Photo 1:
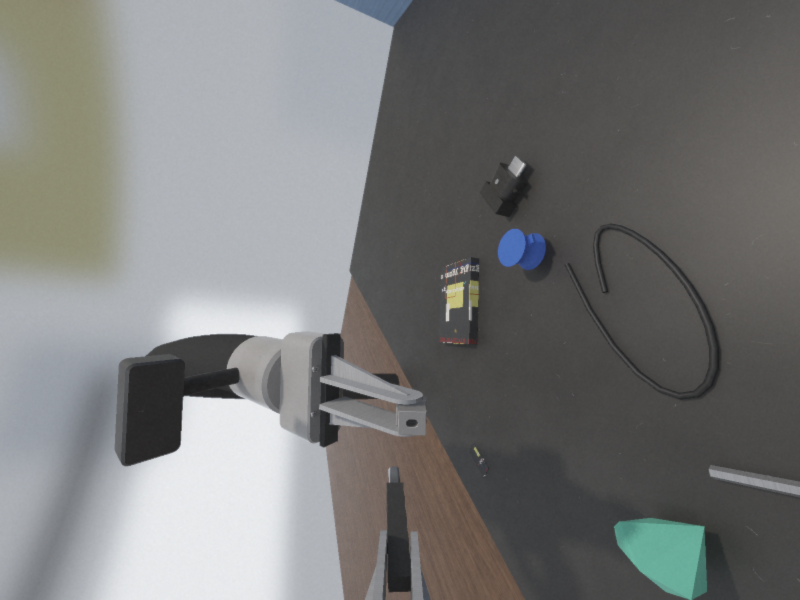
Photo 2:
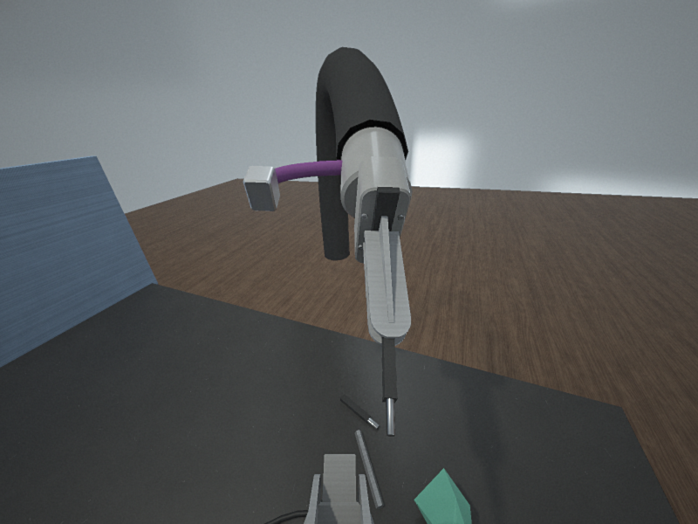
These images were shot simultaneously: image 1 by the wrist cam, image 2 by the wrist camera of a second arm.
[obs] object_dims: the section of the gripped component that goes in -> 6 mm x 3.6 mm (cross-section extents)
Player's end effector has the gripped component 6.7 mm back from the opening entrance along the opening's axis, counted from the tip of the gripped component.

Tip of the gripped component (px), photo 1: (394, 469)
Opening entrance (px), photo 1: (412, 423)
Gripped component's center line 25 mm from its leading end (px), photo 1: (395, 504)
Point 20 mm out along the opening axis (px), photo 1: (413, 439)
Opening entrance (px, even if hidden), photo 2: (339, 454)
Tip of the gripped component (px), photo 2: (390, 435)
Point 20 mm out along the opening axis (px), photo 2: (340, 406)
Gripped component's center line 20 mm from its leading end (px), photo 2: (389, 388)
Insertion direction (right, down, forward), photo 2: [0.00, 0.78, -0.62]
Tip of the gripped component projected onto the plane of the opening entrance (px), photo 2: (392, 454)
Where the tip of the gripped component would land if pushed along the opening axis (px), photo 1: (394, 463)
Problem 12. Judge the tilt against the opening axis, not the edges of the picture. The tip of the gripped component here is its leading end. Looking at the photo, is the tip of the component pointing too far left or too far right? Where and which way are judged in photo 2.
It's pointing too far left.
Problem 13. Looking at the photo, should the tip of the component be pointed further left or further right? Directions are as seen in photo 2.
It should be pointed further right.
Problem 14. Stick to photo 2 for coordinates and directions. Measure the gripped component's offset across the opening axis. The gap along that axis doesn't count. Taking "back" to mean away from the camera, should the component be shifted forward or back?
back
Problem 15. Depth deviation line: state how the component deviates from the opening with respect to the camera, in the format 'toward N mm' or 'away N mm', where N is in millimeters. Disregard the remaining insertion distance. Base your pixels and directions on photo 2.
toward 7.9 mm
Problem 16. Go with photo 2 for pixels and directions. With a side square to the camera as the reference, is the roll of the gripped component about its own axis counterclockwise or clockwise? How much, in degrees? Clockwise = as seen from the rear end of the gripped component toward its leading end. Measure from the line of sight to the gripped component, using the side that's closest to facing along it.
Unclear from this view: probably between 6.0 degrees clockwise and 30.0 degrees counterclockwise. I'd look again from closer, or from another side.
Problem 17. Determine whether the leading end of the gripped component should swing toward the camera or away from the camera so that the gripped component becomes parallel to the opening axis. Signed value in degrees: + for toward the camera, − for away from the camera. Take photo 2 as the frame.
-3.9
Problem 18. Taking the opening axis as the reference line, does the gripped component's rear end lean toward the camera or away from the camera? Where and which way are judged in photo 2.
Away
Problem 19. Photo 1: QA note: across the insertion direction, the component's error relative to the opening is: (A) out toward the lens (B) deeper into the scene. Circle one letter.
B
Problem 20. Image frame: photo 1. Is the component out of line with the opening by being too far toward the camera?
No
